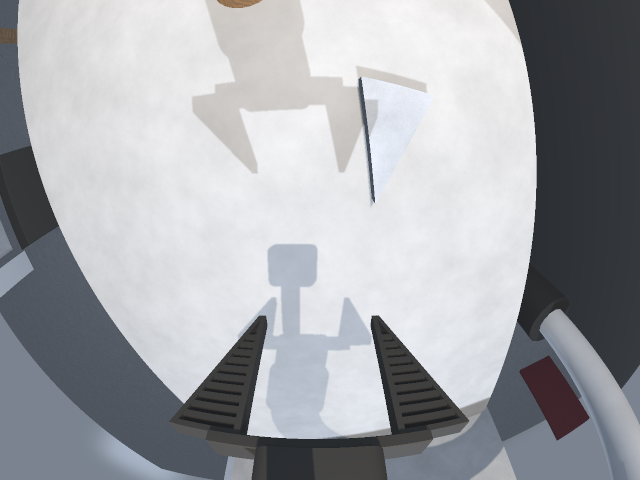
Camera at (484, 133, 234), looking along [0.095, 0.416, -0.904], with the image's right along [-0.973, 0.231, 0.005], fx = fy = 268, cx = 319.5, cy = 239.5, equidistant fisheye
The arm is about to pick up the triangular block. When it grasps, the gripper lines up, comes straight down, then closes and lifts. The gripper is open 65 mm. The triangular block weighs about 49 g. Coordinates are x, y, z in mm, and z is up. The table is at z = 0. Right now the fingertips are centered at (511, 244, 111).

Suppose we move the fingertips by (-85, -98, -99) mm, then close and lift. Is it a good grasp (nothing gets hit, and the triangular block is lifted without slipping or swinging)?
Yes

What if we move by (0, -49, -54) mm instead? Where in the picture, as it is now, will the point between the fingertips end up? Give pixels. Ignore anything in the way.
(302, 217)

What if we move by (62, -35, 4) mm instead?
(203, 297)
